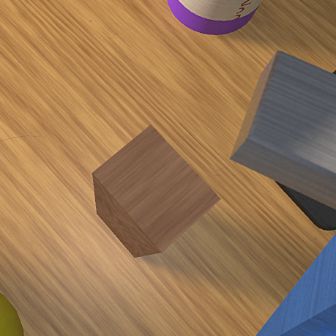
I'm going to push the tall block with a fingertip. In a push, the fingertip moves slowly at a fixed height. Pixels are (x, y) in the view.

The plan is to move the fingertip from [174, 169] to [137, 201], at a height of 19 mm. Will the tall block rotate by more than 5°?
Yes.
